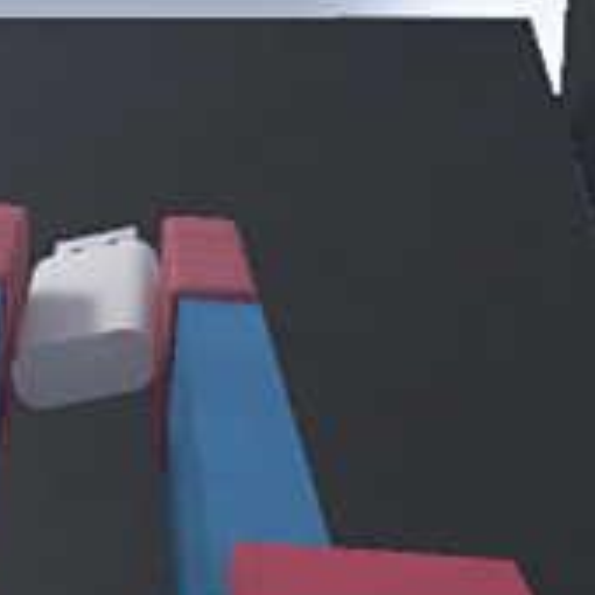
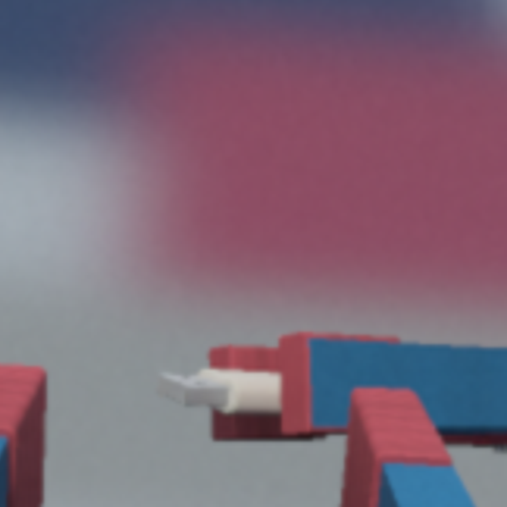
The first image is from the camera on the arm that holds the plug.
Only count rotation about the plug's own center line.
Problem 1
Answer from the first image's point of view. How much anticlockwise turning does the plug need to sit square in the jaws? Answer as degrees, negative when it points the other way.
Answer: -17

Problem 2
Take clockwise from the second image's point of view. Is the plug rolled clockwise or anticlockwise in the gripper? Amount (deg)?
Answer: Clockwise, 17°

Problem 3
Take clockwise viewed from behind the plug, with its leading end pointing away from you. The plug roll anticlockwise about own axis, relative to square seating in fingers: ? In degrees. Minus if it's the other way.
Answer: 17

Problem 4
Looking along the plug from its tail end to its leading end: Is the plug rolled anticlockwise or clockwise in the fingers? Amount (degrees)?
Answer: Anticlockwise, 17°
